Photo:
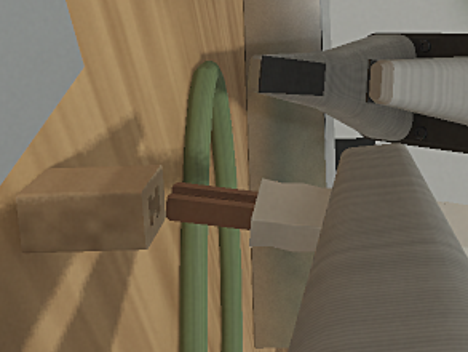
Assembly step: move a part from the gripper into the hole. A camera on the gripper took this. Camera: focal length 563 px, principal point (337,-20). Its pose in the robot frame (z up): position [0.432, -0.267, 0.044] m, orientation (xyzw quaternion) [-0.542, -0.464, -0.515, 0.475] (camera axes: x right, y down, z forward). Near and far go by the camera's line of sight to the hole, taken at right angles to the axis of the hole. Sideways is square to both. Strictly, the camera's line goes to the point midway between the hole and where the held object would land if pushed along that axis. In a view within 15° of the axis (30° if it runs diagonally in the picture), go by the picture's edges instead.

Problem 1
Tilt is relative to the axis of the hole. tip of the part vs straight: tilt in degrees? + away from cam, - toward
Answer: -4°
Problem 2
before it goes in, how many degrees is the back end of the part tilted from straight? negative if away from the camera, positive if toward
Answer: -4°
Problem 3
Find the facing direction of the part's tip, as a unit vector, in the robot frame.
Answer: [-0.16, 0.00, -0.99]
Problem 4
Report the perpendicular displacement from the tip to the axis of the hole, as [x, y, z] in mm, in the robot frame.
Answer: [0.0, -1.2, 0.0]
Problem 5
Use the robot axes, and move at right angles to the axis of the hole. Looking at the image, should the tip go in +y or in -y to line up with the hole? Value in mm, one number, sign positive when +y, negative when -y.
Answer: -1.2
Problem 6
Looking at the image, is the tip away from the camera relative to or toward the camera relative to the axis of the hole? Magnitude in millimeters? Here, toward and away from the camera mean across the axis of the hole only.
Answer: 1.0 mm away
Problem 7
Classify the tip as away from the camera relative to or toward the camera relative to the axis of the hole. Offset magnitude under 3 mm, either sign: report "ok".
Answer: ok
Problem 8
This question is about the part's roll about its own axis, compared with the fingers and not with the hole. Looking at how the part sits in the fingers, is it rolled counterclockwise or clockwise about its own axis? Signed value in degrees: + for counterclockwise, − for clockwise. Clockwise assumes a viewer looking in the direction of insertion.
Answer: -5
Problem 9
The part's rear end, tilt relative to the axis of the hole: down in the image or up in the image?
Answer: Down
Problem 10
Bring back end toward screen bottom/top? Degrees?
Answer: Toward screen top, 8°
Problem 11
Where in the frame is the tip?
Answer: (169,200)
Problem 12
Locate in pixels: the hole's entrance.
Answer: (154,205)
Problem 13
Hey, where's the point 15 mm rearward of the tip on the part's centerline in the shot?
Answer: (277,213)
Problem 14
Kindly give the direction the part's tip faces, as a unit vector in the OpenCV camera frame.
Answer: [-0.99, -0.12, 0.00]
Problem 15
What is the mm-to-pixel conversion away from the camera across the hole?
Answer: 2.4
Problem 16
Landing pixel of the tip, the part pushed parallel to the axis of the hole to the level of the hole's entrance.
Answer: (157,200)
